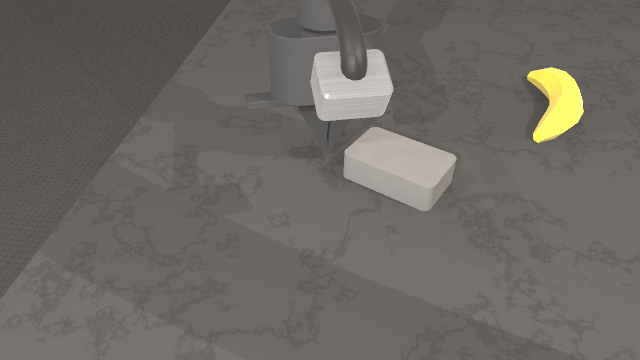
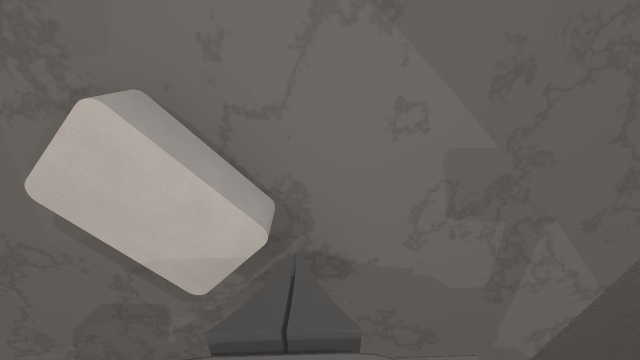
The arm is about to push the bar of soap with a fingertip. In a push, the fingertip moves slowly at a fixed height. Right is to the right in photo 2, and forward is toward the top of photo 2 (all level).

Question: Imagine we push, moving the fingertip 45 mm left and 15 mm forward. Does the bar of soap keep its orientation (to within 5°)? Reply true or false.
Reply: false

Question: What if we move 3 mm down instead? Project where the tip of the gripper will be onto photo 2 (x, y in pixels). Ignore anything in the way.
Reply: (296, 260)
